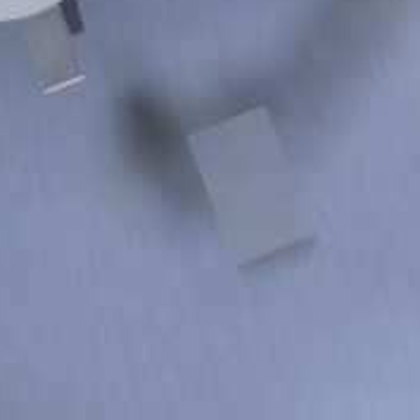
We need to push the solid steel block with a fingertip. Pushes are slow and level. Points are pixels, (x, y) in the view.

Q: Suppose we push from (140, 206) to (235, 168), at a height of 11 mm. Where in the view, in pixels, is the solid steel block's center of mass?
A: (253, 189)

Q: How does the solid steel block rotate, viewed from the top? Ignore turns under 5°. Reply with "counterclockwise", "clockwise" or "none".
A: clockwise
